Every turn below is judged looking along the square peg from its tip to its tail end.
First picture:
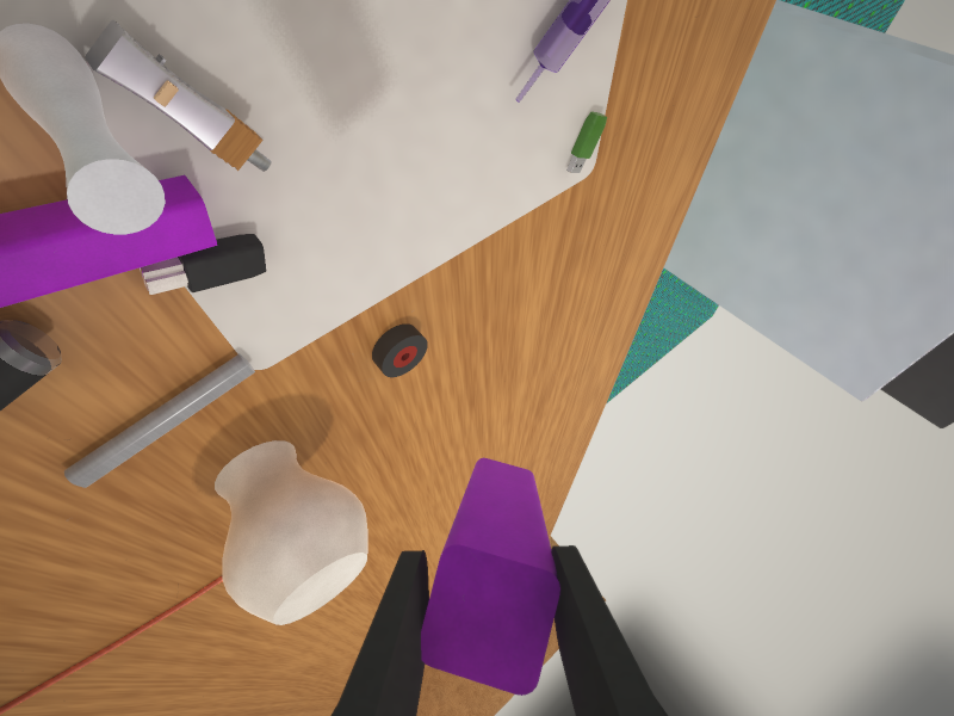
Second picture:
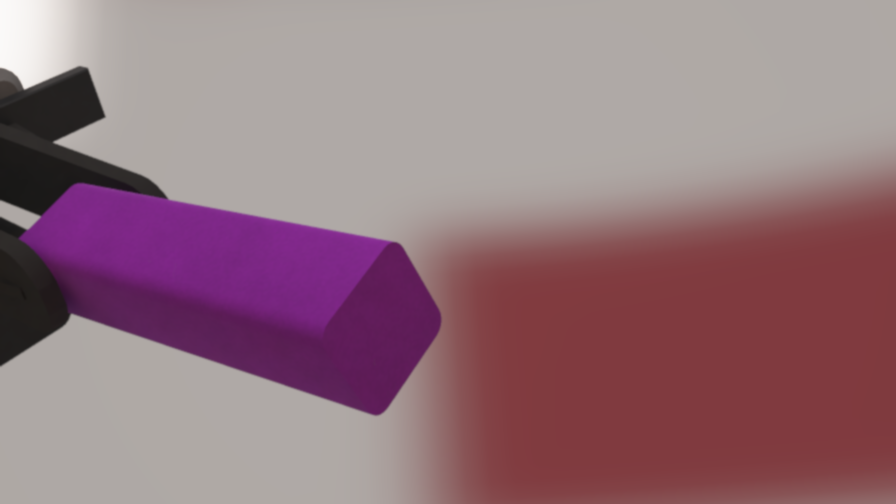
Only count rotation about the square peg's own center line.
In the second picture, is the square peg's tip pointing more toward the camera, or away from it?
Toward

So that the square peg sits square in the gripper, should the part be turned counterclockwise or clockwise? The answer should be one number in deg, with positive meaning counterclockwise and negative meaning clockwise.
-17
